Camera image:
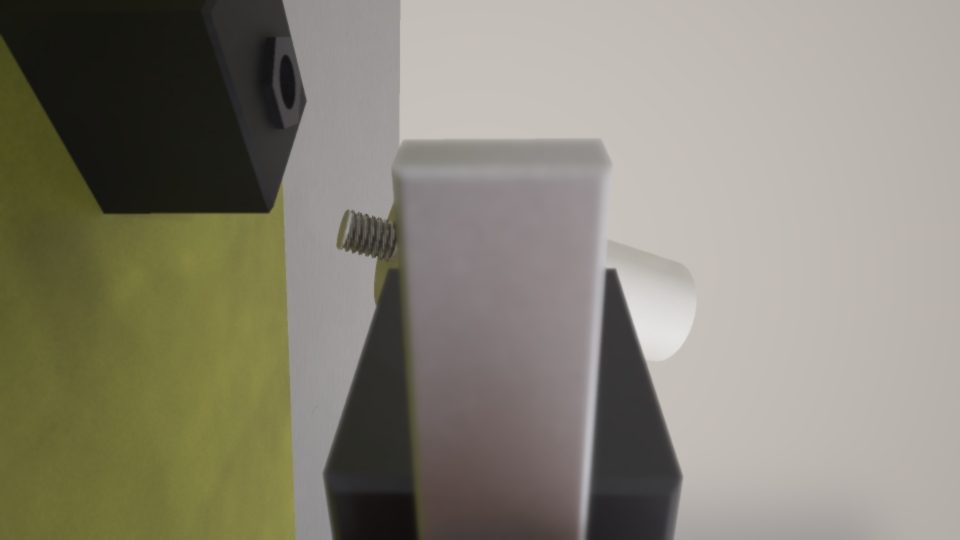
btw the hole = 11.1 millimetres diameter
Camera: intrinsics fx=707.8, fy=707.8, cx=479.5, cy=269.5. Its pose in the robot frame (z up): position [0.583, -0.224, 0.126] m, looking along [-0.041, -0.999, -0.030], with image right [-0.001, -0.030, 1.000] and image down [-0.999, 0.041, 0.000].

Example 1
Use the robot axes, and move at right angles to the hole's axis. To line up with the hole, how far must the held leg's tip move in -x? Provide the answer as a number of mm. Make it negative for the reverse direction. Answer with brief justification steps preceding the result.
Move down in the image ≈ -31.7 mm, along [-0.99, -0.12, 0.00]
Move away from the camera ≈ -11.5 mm, along [0.12, -0.99, 0.00]
x: -31.7 × -0.99 + -11.5 × 0.12 = 30.0 mm
=> -30.0
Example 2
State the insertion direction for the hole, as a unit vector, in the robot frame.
[0.00, 0.00, -1.00]
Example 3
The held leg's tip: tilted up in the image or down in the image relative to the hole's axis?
up
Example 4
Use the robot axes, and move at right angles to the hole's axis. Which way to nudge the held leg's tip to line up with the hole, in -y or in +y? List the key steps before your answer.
Move down in the image ≈ -31.7 mm, along [-0.99, -0.12, 0.00]
Move away from the camera ≈ -11.5 mm, along [0.12, -0.99, 0.00]
y: -31.7 × -0.12 + -11.5 × -0.99 = 15.2 mm
=> +y
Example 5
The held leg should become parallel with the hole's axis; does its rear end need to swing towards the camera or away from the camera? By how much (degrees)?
towards, 20 degrees
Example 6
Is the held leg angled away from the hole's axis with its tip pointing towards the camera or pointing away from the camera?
towards
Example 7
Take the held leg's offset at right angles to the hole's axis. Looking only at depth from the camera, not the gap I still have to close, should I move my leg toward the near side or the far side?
Toward the near side.
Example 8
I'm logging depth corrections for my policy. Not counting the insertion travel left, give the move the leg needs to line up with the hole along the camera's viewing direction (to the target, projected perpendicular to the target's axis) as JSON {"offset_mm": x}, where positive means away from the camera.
{"offset_mm": -11.5}
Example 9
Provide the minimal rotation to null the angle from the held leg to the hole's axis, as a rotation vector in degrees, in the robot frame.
[-22, 14, 0]
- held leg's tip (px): [342, 229]
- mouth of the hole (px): [287, 82]
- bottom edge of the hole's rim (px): [289, 109]
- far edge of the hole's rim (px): [295, 85]
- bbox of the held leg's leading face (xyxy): [336, 209, 348, 249]
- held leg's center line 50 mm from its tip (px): [534, 278]
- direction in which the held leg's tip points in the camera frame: [-0.91, -0.23, -0.35]
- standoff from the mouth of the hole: 7.7 mm
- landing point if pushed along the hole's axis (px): [309, 229]
